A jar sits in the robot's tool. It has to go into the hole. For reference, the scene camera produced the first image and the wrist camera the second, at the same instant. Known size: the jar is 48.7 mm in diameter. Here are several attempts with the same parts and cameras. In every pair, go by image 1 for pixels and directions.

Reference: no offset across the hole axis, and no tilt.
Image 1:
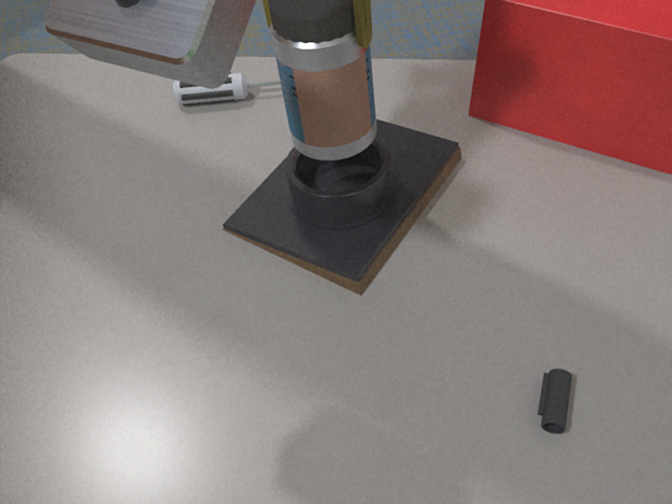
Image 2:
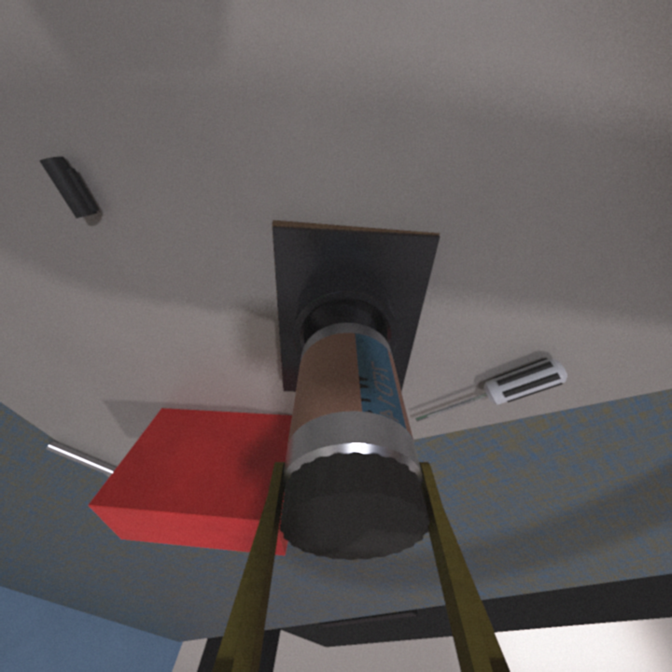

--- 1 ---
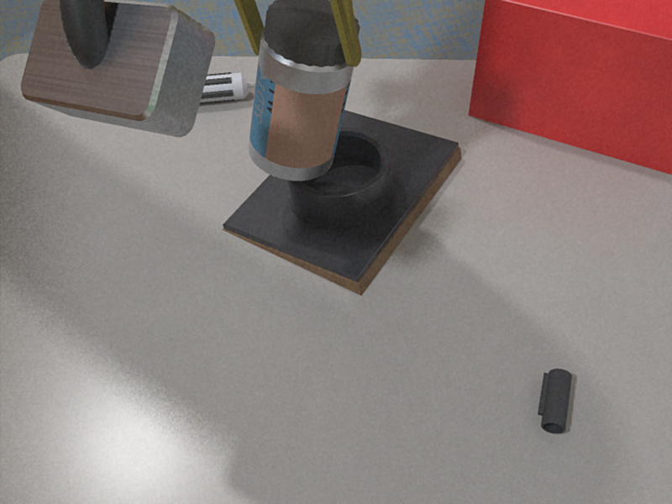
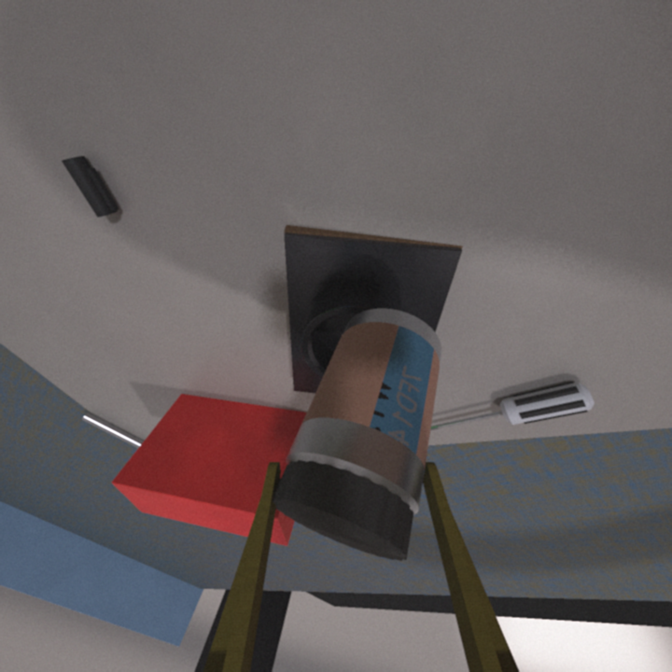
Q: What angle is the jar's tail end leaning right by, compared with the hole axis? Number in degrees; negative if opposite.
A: 16

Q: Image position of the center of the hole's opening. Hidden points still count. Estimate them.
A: x=337, y=160

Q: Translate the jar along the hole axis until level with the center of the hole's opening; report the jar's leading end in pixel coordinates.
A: x=293, y=171

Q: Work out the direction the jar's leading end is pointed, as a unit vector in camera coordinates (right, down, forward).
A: [-0.18, 0.68, 0.71]

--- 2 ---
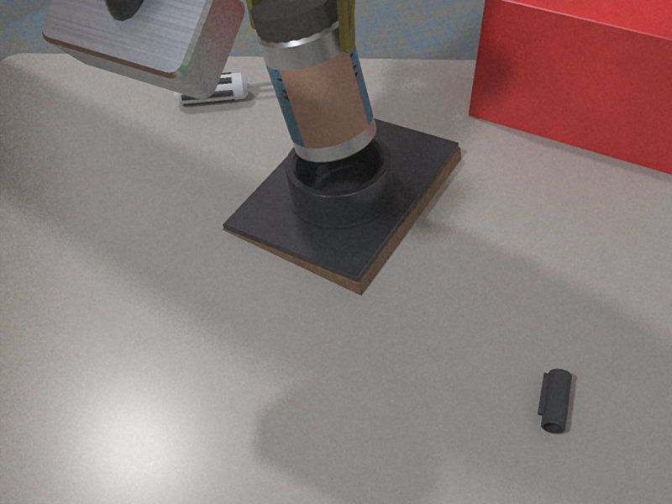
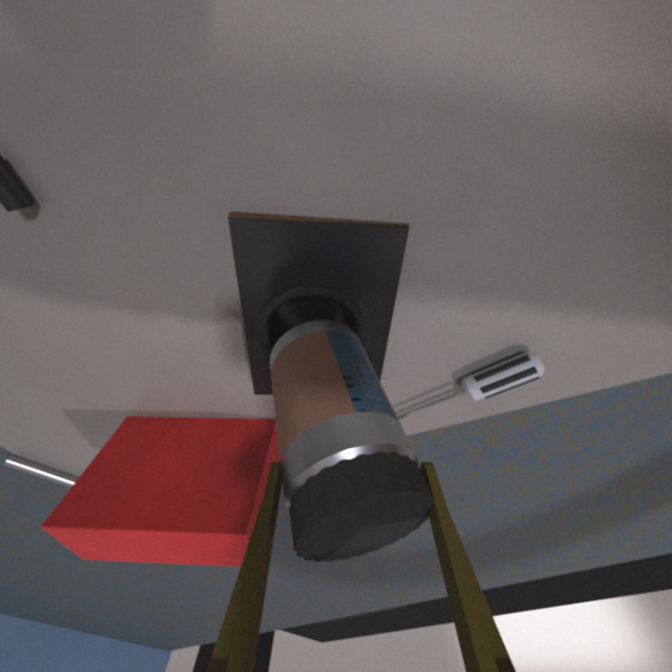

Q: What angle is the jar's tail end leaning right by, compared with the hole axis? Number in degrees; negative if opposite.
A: -8

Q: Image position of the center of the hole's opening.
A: x=337, y=160

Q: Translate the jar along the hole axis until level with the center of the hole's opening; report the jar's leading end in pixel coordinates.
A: x=338, y=155

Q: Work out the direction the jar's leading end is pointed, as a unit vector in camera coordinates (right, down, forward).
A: [0.25, 0.74, 0.62]

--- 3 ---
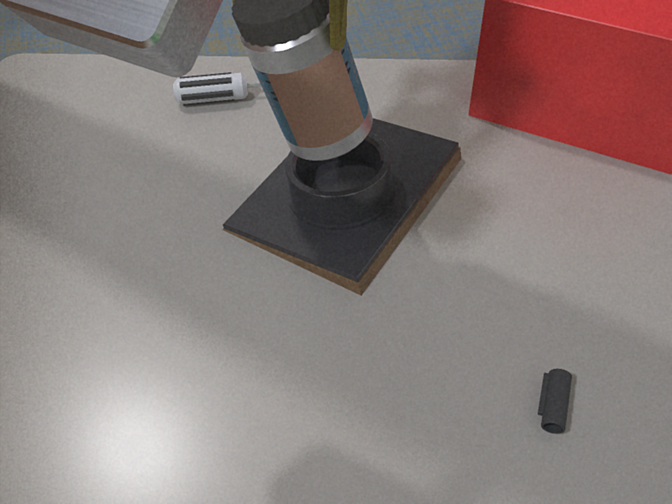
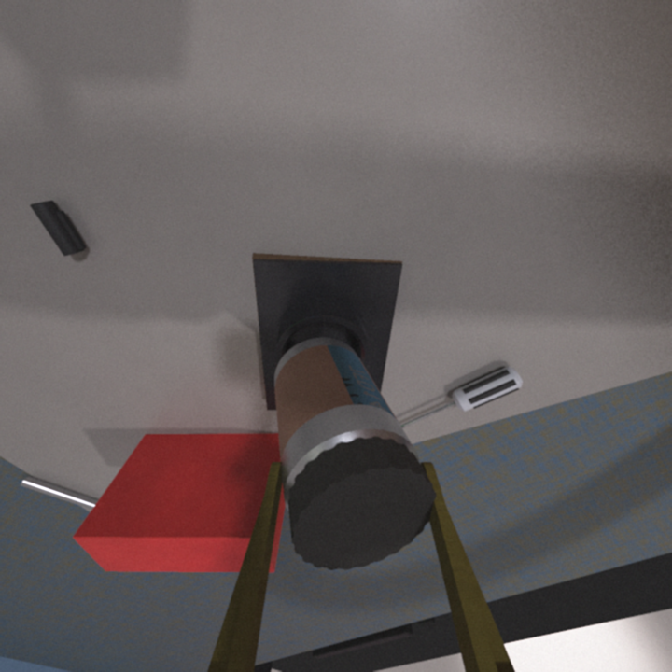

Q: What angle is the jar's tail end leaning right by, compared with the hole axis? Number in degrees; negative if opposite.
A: -11

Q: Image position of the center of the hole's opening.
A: x=337, y=160

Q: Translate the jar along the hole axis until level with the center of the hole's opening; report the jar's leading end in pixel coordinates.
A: x=336, y=170

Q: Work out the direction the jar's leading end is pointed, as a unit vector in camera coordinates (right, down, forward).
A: [0.29, 0.63, 0.72]
